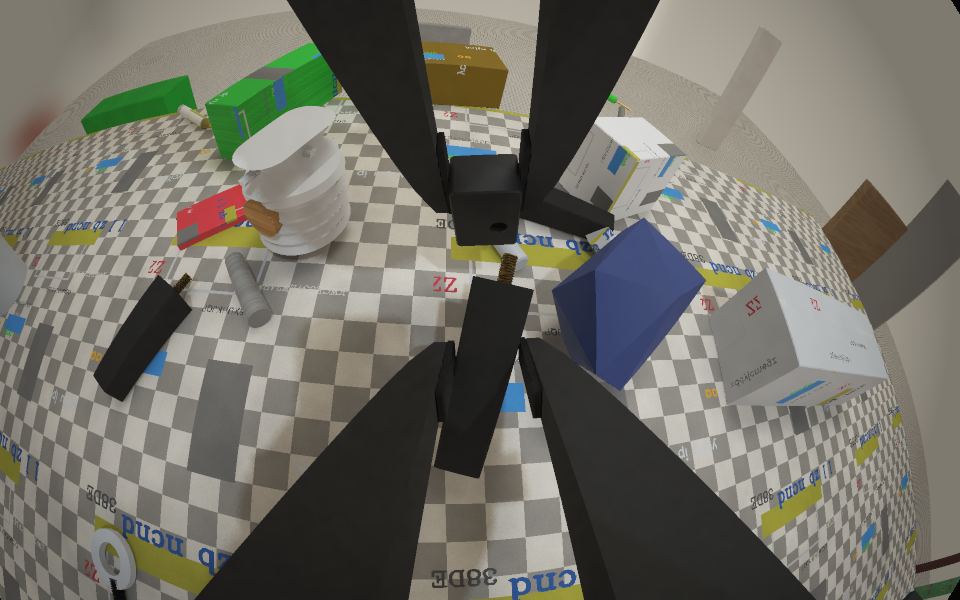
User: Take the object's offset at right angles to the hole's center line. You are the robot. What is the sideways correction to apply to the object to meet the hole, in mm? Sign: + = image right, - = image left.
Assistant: -3.7 mm
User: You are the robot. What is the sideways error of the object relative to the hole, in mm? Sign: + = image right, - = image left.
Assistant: +3.7 mm
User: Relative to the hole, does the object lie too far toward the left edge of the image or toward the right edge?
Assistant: It lies too far toward the right edge.
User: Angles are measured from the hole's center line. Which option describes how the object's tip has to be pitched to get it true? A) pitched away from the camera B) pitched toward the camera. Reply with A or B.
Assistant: A
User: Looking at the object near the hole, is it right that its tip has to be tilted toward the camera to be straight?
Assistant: No
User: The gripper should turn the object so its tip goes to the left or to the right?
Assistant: So the tip goes to the left.
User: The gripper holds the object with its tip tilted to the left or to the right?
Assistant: The tip is tilted to the right.
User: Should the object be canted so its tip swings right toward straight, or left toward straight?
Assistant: Left
